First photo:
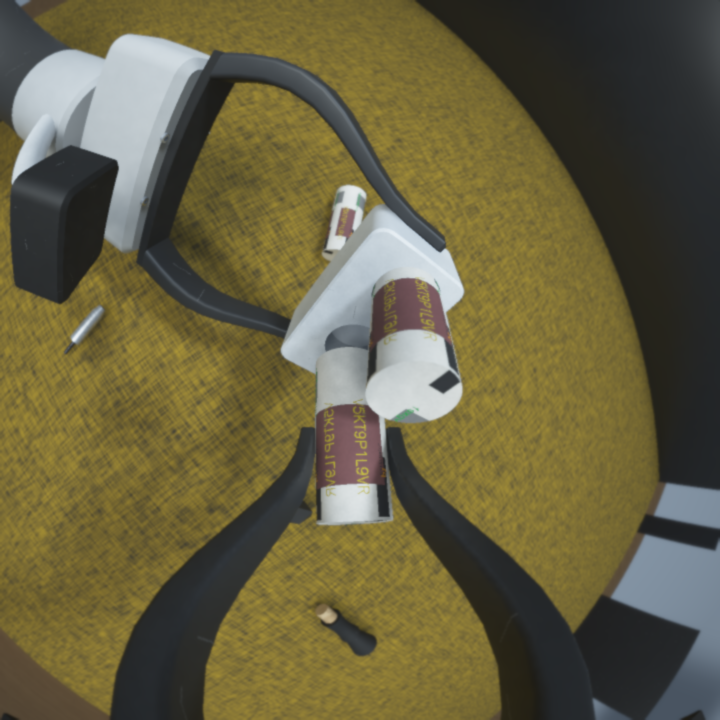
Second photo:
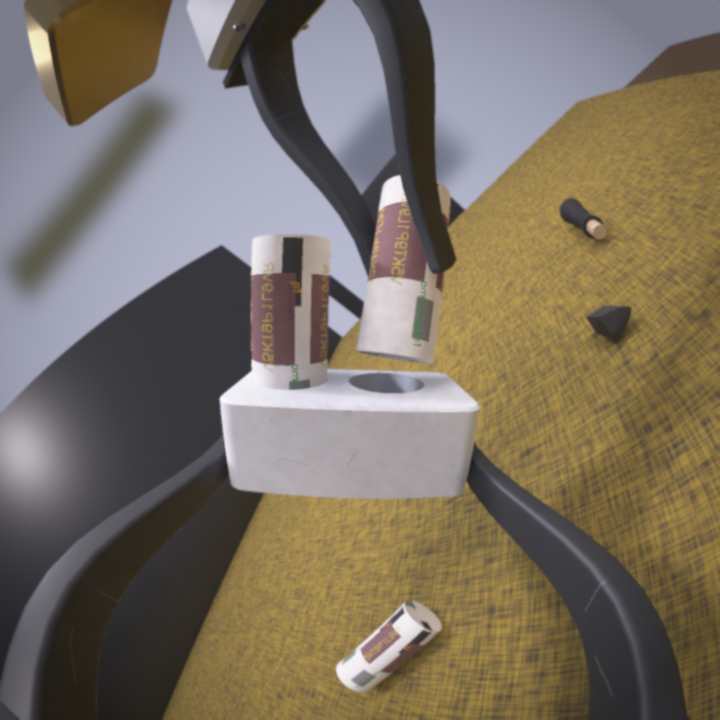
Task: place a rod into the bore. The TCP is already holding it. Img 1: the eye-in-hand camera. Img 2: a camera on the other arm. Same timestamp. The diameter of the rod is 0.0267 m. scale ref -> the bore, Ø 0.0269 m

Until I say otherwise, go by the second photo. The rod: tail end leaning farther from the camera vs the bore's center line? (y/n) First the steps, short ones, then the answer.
If it were straight, the rod would be seen about 79° from end-on
It's seen about 94° from end-on
Its tail end leans 94 - 79 = 15° farther from the camera, so its tip points closer to the camera
Answer: Yes
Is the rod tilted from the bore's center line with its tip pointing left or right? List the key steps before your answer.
Tip at (395, 357)
50 mm back along its center line: (412, 225)
If it were straight, that would be at (401, 211)
The difference has a component of 13.1 px right
At about 2.81 px/mm, that's 13.1 / 2.81 = 4.7 mm
Its tail end leans asin(4.7 / 50) = 5° that way, so its tip points left
Answer: Left
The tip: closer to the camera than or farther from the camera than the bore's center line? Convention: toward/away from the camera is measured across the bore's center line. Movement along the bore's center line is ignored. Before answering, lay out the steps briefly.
The second photo: tip at (395, 357), bore at (386, 382)
The first photo: tip at (347, 364), bore at (354, 348)
Let g be the gap along the axis, d the offset away from the second photo's camera, and s the offset to the right in the second photo
s ≈ 2.4 mm
In the second photo it looks 8.7 mm out along the axis: 0.96 g + 0.27 d = 8.7
In the first photo it looks -2.4 mm across the axis (right is positive): 0.79 d - 0.62 s = -2.4
Solving: g = 9.4 mm, d = -1.2 mm
Answer: Closer
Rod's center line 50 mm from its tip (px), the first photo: (352, 484)
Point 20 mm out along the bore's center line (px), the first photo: (351, 382)
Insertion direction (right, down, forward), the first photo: [0.07, -0.71, 0.71]
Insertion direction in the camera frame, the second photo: [-0.04, 0.98, 0.21]
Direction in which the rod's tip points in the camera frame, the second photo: [-0.16, 0.99, -0.03]
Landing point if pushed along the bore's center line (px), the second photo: (393, 383)
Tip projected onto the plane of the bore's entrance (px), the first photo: (349, 349)
